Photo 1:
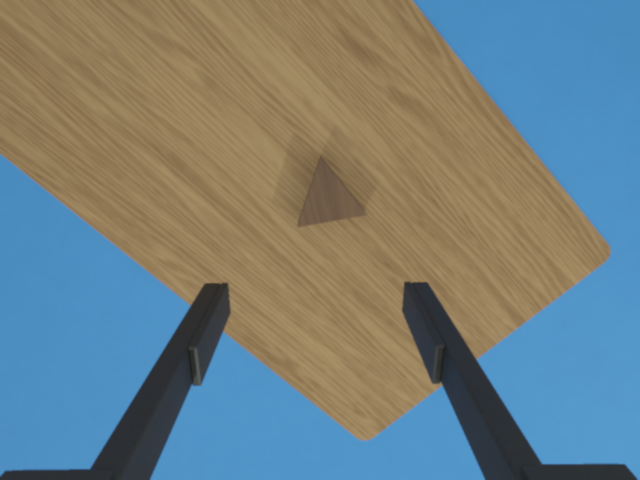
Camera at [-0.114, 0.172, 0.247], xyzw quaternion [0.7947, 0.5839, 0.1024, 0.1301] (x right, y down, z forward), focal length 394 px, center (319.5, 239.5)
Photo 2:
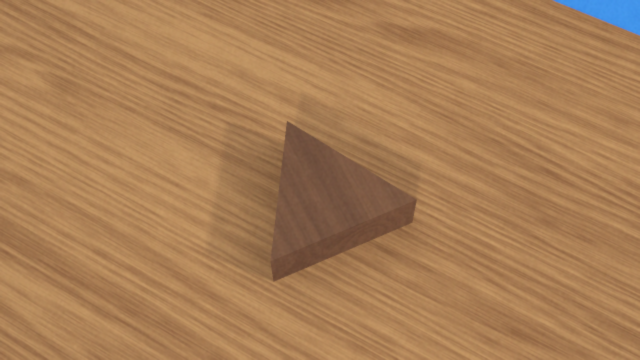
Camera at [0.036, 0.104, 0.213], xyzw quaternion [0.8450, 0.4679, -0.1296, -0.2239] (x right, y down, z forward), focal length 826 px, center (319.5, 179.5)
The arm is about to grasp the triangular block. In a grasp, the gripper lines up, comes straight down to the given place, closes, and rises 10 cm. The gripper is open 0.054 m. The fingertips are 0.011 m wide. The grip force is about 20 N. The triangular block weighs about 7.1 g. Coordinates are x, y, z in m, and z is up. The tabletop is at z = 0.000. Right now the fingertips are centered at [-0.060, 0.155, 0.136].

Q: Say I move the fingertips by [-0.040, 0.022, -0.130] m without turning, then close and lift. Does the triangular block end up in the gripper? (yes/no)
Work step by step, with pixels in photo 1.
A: Open fingertips: [285, 126] and [377, 126]
Their height above the table: 0.006 m
Way in: clear.
Between the pads: nothing. They close 0.012 m to the side of it.
Answer: no
